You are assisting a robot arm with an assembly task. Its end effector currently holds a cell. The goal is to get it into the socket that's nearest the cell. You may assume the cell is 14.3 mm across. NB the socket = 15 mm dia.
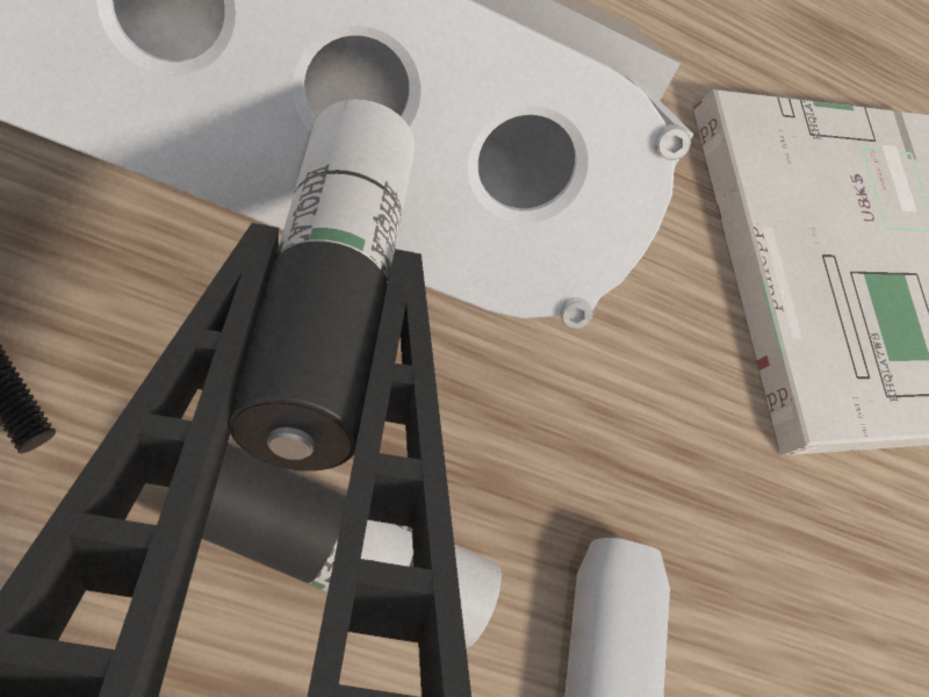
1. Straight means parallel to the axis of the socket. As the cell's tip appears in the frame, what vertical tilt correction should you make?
Tip tilted down
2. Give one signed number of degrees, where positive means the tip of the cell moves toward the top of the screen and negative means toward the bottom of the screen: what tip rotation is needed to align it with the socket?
-23
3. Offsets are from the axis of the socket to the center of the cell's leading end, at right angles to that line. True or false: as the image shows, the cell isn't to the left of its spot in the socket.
True
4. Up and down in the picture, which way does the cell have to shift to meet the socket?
Up
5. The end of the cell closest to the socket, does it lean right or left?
It leans right.
